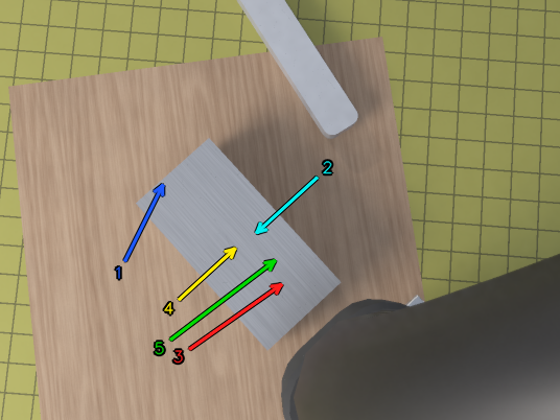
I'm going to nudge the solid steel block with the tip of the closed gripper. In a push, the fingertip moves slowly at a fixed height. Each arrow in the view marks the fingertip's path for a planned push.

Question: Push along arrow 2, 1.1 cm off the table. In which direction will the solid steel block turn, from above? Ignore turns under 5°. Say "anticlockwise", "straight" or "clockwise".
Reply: straight
